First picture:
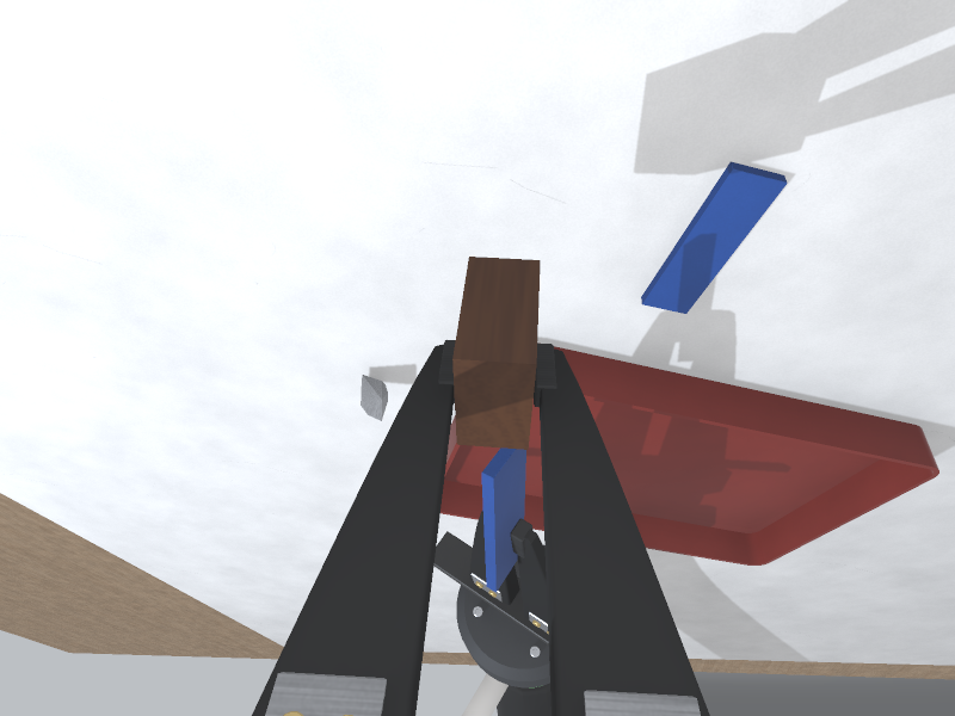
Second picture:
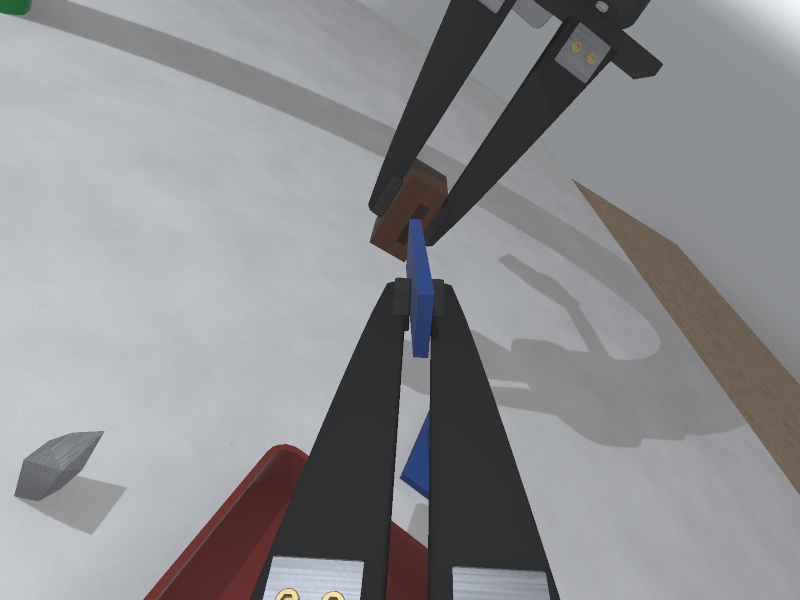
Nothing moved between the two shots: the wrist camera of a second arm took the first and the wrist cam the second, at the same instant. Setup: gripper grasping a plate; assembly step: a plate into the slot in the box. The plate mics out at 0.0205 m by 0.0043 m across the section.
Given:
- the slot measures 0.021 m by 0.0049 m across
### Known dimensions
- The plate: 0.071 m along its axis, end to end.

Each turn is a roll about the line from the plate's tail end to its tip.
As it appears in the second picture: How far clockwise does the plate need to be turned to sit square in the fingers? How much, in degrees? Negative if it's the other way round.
-2
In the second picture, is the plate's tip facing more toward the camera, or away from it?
Away
